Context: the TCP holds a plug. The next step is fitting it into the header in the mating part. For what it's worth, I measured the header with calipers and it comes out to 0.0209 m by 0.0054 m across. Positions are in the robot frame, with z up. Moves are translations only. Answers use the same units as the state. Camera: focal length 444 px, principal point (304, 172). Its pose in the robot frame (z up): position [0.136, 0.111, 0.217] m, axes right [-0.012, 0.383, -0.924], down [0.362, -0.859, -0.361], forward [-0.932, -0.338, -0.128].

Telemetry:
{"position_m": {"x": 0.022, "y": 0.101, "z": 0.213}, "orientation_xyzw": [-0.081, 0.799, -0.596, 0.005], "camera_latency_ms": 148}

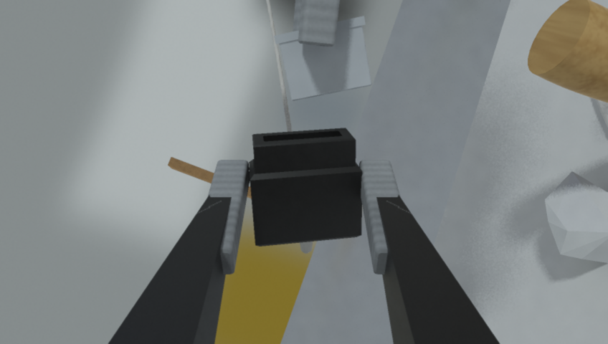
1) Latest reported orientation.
[-0.081, 0.799, -0.596, 0.005]
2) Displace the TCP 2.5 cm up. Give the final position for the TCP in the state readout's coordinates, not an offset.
{"x": 0.022, "y": 0.101, "z": 0.238}
